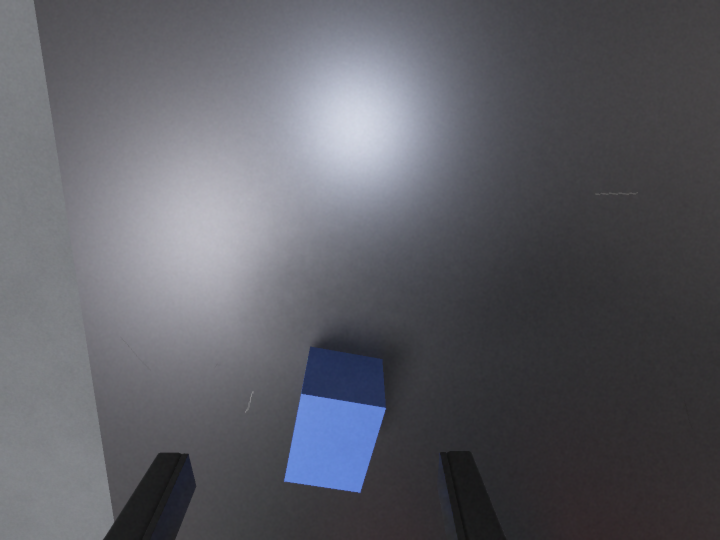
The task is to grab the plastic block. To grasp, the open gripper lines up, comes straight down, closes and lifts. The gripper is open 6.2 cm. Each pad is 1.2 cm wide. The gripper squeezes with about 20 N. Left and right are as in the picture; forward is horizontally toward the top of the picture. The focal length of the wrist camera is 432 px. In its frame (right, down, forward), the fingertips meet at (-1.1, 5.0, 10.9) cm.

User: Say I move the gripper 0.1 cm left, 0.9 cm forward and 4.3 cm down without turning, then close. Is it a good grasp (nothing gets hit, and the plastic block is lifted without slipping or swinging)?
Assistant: No.
